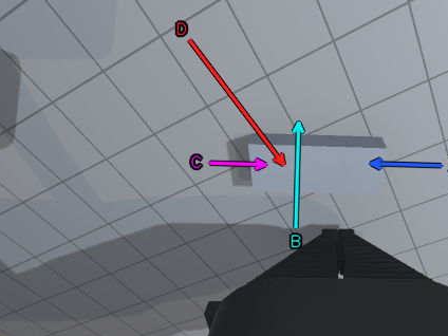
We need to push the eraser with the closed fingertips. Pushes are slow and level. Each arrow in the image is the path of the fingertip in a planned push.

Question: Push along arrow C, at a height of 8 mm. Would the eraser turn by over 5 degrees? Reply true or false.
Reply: false
